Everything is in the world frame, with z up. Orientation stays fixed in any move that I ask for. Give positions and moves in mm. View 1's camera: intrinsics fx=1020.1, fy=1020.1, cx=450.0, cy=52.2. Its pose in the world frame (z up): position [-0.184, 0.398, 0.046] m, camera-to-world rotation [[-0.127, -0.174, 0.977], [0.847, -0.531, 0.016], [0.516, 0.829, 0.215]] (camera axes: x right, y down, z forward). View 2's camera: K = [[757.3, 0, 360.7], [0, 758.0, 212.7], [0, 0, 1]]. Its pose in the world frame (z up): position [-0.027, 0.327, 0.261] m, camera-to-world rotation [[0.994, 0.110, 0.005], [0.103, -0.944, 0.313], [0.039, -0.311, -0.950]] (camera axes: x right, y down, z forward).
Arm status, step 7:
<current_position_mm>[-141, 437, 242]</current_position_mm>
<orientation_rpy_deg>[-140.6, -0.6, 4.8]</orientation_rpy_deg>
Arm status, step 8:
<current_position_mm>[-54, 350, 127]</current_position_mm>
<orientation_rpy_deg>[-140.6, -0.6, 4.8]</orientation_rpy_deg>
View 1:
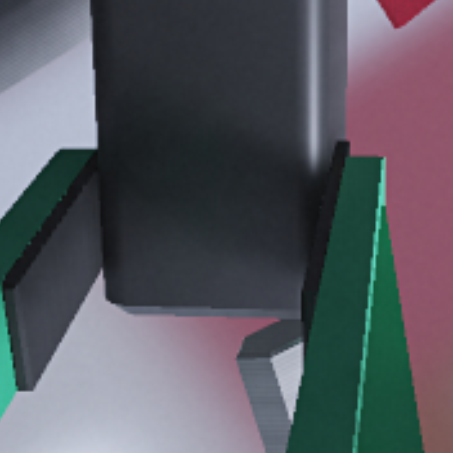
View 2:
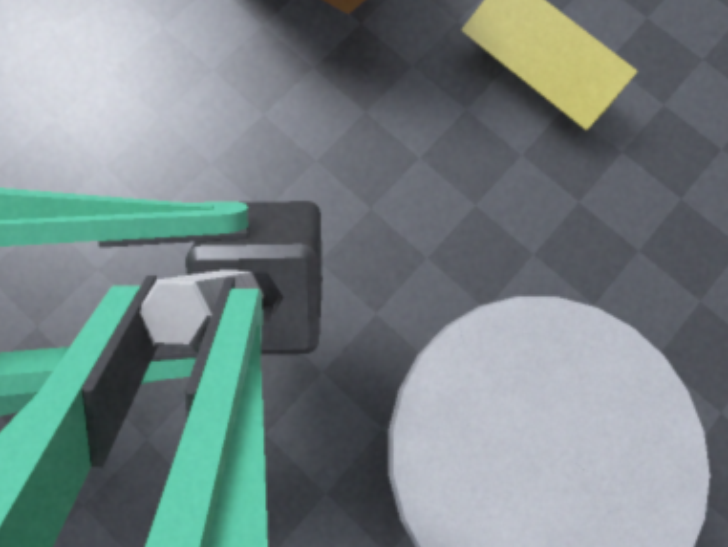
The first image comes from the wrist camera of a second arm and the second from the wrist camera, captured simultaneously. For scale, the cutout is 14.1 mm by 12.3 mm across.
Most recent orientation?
[-140.6, -0.6, 4.8]
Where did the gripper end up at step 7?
[-141, 437, 242]
